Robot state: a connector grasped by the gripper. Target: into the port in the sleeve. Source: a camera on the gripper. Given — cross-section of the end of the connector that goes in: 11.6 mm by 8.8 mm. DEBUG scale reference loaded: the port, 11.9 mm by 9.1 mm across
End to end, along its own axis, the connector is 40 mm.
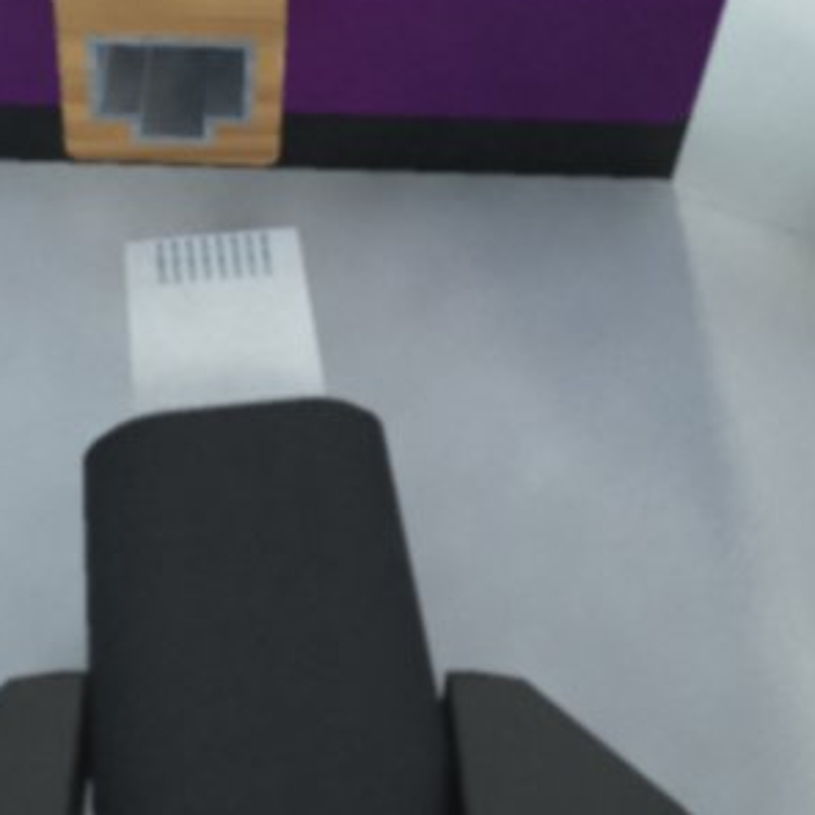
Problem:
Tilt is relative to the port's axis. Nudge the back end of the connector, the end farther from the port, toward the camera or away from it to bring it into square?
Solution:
Toward the camera

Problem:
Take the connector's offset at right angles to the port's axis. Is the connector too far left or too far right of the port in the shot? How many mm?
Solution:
Right, 4.1 mm

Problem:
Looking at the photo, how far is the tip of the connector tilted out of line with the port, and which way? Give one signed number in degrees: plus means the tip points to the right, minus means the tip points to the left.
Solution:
-8°

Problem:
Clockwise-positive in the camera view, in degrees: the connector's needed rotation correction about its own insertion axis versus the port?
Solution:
2°

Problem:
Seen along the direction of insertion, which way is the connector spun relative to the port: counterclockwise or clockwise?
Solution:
It's spun counterclockwise.

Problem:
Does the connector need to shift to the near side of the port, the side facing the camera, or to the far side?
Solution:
near

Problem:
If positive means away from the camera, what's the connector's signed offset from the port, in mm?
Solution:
+0.8 mm

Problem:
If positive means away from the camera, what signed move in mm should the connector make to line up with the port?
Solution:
-0.8 mm
